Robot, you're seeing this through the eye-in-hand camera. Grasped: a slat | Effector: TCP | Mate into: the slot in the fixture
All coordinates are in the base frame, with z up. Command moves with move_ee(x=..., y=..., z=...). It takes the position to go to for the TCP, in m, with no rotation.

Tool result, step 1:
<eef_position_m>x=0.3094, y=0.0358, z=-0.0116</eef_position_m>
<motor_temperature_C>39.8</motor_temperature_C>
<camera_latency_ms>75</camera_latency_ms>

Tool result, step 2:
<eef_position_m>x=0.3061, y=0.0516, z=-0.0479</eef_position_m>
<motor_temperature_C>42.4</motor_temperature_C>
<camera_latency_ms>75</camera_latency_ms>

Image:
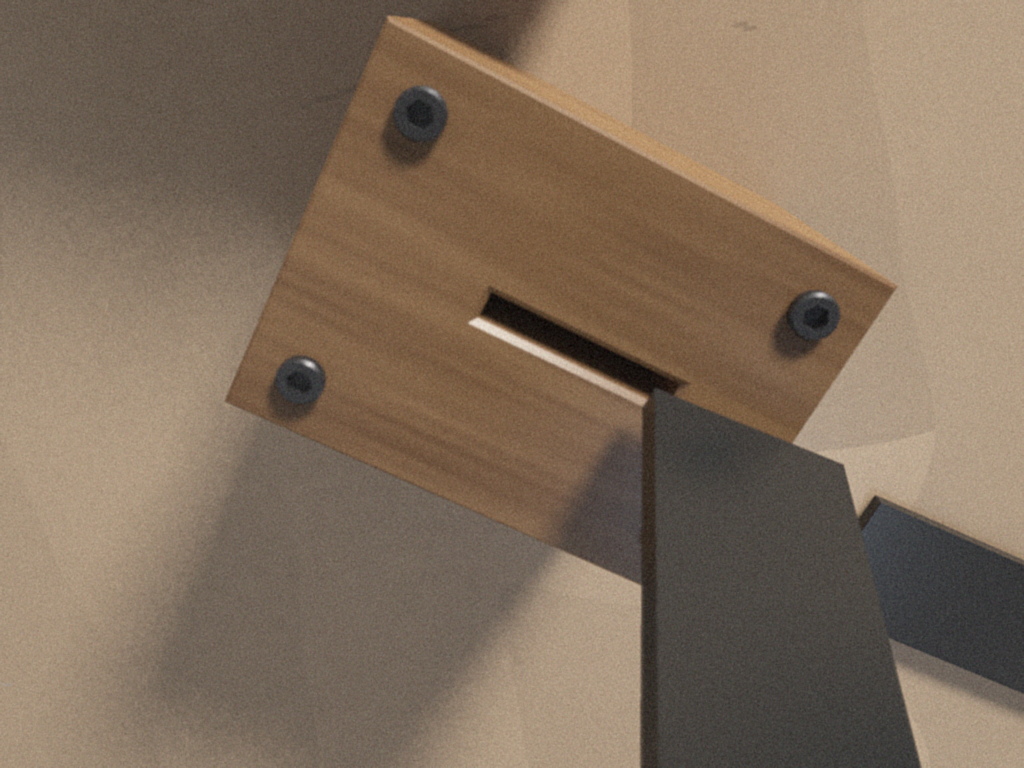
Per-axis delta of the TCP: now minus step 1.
x=-0.0033, y=0.0158, z=-0.0363
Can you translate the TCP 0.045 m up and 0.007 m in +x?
move_ee(x=0.3131, y=0.0516, z=-0.0029)
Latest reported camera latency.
75 ms
